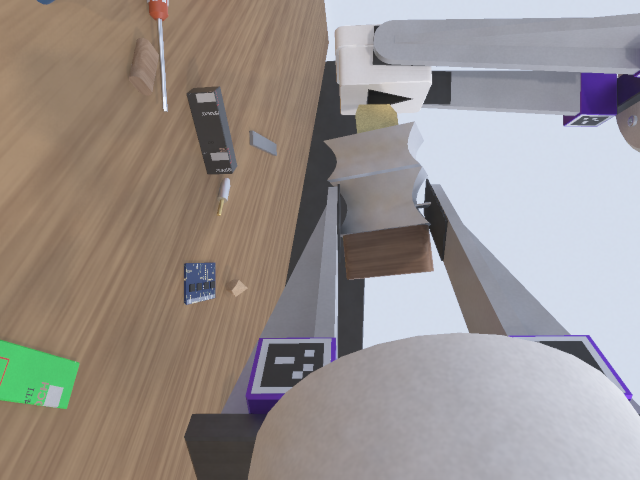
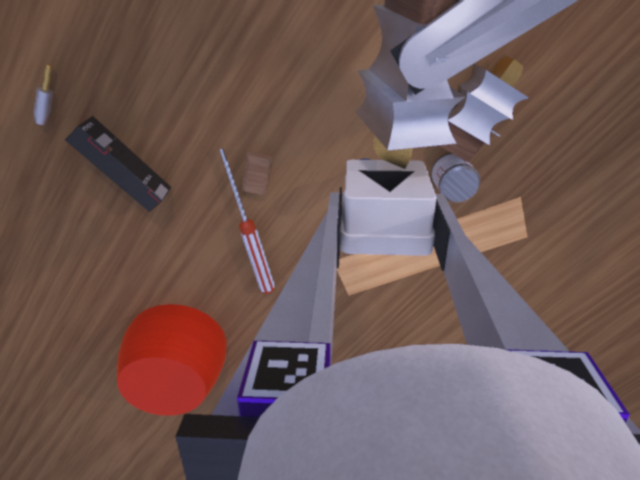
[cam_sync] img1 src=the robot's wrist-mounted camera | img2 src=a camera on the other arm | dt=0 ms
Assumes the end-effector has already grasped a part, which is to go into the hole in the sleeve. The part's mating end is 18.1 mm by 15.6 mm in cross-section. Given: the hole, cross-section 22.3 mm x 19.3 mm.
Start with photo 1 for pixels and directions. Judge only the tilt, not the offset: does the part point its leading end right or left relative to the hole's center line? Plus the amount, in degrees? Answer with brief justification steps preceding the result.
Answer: Leading end at (371, 108)
50 mm back along its center line: (384, 223)
If it were straight, that would be at (374, 224)
The difference has a component of 9.3 px right
At about 2.42 px/mm, that's 9.3 / 2.42 = 3.8 mm
Its rear end leans asin(3.8 / 50) = 4° that way, so its leading end points left
So: Left, 4 deg
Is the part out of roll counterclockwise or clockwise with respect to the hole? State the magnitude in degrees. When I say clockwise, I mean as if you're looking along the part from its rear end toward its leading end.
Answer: Counterclockwise, 18 deg
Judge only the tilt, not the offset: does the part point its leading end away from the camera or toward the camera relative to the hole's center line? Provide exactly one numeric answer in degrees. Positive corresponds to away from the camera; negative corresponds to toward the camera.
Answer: 1
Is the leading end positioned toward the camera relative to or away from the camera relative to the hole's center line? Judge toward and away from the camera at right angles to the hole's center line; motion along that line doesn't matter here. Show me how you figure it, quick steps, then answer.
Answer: Photo 1: leading end at (371, 108), hole at (382, 100)
Photo 2: leading end at (397, 160), hole at (387, 177)
Let g be the gap along the axis, d the offset away from photo 1's camera, and s the offset to the right in photo 1
s ≈ -4.7 mm
In photo 1 it looks 3.0 mm out along the axis: 0.93 g + 0.38 d = 3.0
In photo 2 it looks 3.5 mm across the axis (right is positive): -0.98 d + 0.18 s = 3.5
Solving: g = 5.0 mm, d = -4.4 mm
So: Toward
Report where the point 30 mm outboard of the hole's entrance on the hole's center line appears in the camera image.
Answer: (384, 167)
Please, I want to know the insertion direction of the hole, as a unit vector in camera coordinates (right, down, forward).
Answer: [-0.02, -1.00, 0.08]
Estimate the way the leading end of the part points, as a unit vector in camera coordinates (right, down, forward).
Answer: [-0.09, -0.99, 0.11]
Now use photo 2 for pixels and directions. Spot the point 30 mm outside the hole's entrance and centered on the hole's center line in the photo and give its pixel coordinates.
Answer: (393, 101)
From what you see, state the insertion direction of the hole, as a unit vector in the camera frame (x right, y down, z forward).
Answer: [0.01, 0.84, 0.54]
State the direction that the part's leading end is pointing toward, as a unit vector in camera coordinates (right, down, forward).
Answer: [-0.01, 0.80, 0.60]
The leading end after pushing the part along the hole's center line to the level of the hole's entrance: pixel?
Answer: (396, 172)
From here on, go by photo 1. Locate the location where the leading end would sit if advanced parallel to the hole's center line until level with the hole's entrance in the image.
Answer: (371, 96)
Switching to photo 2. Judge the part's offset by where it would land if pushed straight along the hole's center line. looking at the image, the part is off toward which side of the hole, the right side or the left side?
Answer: the right side
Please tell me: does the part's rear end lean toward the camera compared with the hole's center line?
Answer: Yes
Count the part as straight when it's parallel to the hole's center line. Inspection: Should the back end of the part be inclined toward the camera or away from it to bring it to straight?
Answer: The back end should be inclined 4° away from the camera.
